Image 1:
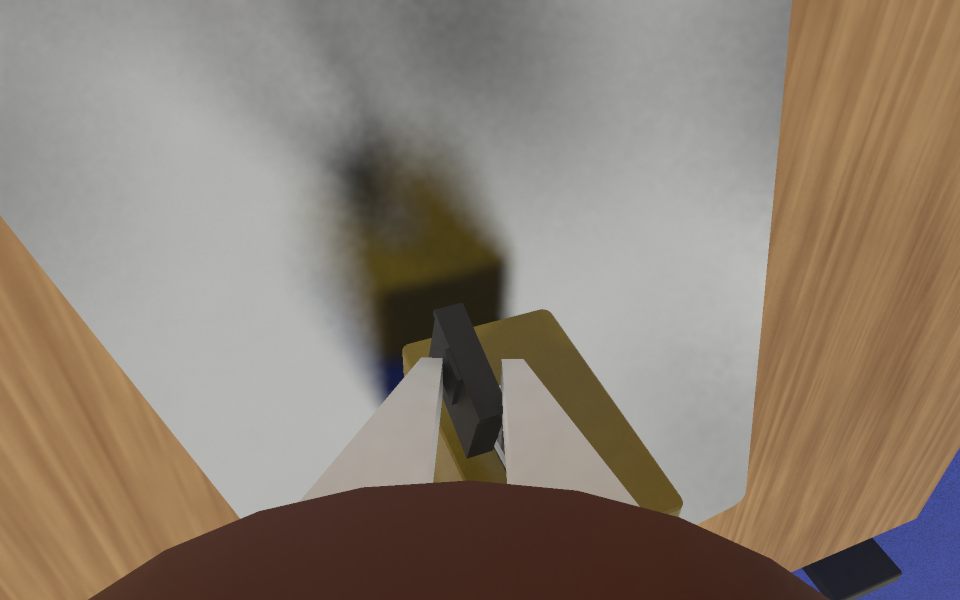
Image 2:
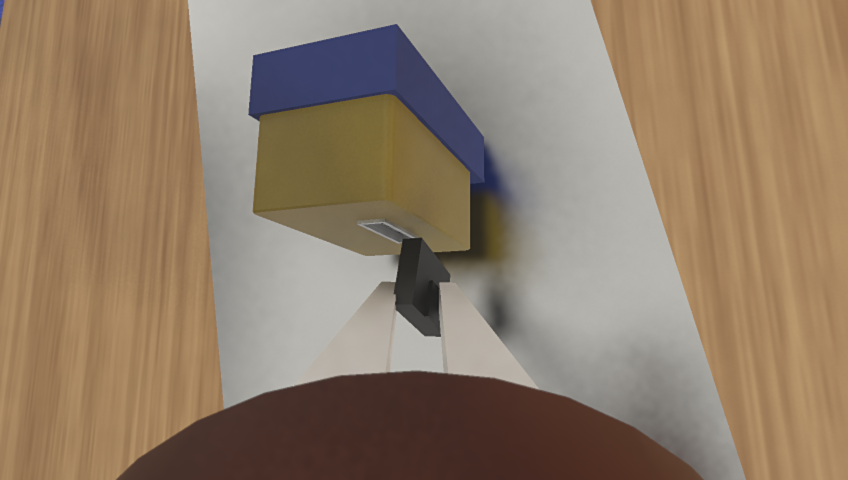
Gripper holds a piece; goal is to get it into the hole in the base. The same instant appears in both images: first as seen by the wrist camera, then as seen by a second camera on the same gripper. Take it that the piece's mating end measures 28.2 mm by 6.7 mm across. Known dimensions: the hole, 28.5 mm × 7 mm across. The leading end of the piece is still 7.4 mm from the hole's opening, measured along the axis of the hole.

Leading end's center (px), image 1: (459, 404)
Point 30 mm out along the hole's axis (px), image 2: (389, 324)
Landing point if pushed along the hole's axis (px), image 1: (459, 424)
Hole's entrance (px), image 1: (507, 432)
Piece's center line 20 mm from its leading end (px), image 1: (469, 364)
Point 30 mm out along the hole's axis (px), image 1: (512, 347)
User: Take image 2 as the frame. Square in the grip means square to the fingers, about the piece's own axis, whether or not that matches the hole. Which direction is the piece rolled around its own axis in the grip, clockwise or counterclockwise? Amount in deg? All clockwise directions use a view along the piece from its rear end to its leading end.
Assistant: Counterclockwise, 22°
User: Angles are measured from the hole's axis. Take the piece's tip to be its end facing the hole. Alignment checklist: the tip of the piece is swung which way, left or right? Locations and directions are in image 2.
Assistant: right
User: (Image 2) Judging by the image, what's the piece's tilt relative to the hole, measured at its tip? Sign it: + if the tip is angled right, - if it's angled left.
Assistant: 7°
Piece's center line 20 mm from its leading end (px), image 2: (420, 313)
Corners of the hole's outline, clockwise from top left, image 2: (362, 224), (382, 223), (417, 241), (399, 242)
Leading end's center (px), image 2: (427, 257)
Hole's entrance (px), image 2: (391, 233)
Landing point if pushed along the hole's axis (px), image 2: (428, 235)
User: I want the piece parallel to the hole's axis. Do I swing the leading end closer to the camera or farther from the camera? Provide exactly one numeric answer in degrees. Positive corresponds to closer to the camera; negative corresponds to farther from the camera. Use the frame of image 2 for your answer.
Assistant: +14
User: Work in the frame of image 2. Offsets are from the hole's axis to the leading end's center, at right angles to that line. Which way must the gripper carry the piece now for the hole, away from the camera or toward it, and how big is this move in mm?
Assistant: Toward the camera, 2 mm.
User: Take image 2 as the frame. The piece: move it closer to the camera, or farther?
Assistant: Closer
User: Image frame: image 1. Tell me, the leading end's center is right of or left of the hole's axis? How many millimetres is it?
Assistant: Left, 12 mm
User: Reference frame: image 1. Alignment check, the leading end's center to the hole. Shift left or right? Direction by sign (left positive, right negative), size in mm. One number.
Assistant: -12
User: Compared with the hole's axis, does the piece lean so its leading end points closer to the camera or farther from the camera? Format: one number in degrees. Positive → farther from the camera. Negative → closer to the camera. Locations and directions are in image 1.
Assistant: +14
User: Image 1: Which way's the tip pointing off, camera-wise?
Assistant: Away from the camera.
